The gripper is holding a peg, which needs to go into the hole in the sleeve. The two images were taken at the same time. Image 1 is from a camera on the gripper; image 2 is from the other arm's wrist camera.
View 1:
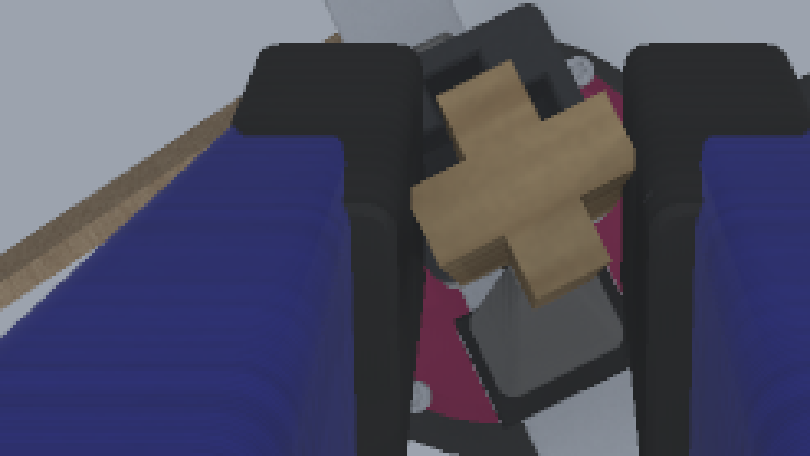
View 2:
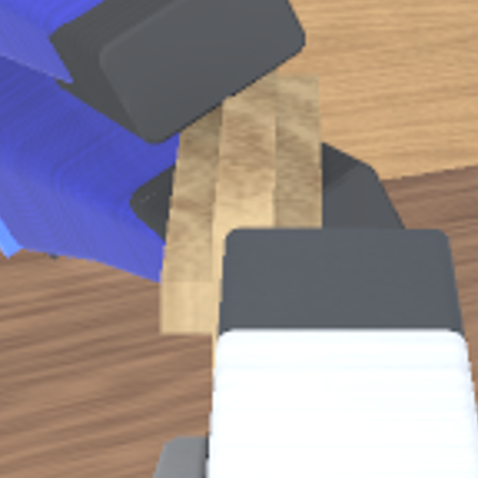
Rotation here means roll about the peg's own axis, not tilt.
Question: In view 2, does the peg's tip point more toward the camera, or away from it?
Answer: toward

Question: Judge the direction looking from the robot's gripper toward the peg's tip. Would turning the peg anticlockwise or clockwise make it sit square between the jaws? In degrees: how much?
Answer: 27° clockwise

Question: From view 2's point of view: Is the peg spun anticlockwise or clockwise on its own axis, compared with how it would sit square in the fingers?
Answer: clockwise

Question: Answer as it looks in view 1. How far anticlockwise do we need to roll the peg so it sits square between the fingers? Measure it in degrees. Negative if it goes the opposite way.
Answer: -27
